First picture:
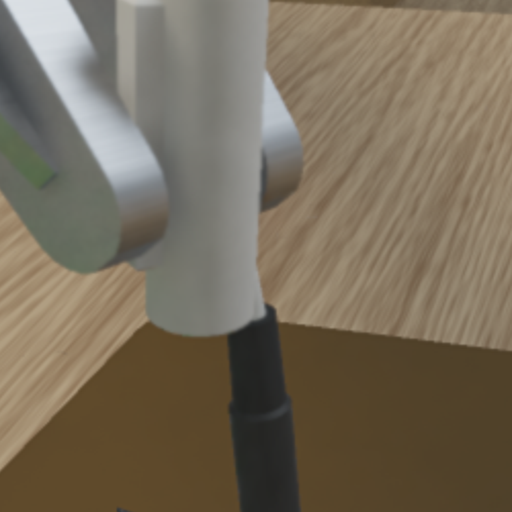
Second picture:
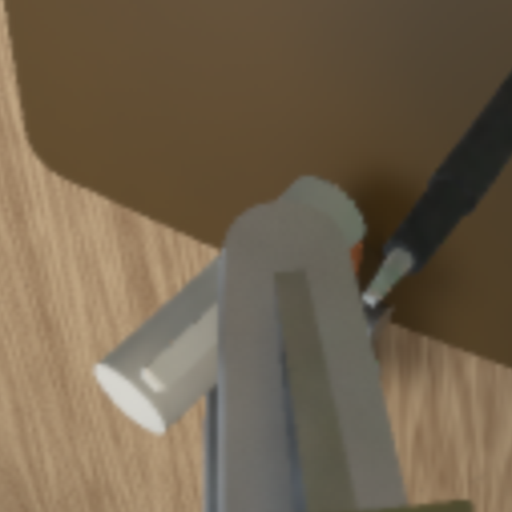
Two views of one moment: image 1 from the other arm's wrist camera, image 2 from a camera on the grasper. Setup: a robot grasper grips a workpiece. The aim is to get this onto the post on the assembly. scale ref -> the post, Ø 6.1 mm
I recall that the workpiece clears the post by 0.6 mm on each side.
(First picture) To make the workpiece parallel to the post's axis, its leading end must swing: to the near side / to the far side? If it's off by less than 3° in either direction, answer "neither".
neither

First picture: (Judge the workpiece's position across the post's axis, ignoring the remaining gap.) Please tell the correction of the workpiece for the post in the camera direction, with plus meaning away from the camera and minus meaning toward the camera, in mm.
+16 mm

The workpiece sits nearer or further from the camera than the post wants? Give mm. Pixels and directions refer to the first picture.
Nearer, 16 mm.

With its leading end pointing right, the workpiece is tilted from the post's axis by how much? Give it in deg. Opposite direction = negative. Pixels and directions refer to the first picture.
-7

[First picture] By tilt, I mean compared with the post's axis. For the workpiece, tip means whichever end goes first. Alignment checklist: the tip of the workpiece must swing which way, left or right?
right

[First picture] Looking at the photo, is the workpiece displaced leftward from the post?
Yes

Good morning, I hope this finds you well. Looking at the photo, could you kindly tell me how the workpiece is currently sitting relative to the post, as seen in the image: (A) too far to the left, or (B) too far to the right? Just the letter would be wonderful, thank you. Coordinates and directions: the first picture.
A
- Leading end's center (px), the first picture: (200,313)
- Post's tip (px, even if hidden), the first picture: (244,252)
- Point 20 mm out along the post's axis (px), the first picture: (227,73)
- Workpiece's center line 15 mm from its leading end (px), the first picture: (204,164)
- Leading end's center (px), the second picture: (331,207)
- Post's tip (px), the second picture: (369,299)
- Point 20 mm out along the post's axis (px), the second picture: (269,418)
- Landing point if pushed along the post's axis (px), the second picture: (339,197)
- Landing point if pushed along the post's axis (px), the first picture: (202,329)
